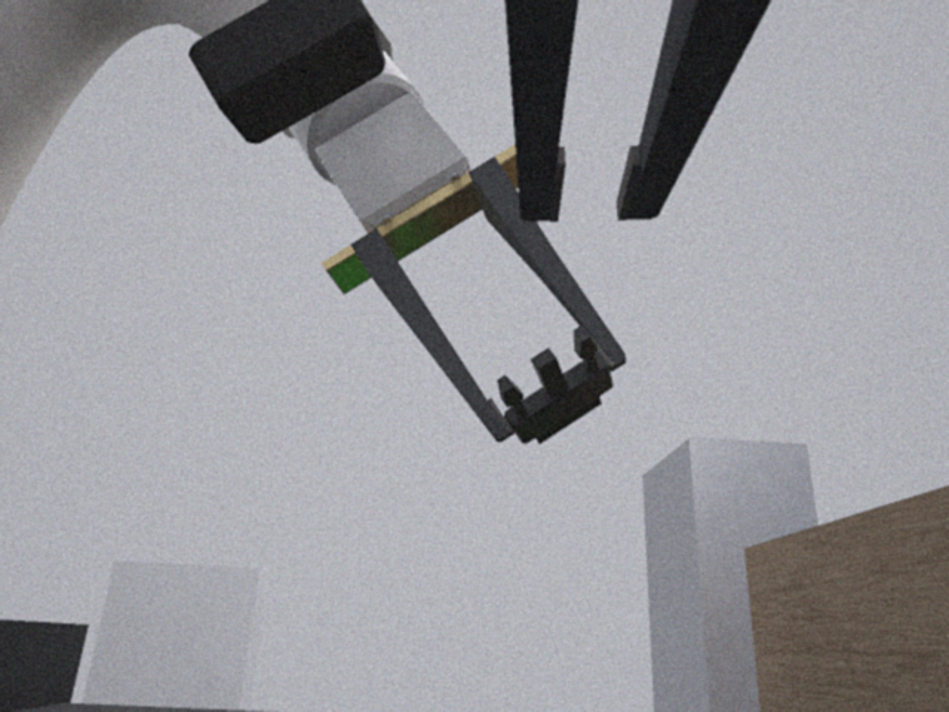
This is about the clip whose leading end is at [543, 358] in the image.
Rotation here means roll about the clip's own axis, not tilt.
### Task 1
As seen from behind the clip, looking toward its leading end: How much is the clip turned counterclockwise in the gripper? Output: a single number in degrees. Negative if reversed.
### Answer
0
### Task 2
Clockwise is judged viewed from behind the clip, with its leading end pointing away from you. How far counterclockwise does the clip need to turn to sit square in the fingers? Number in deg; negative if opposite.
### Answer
0
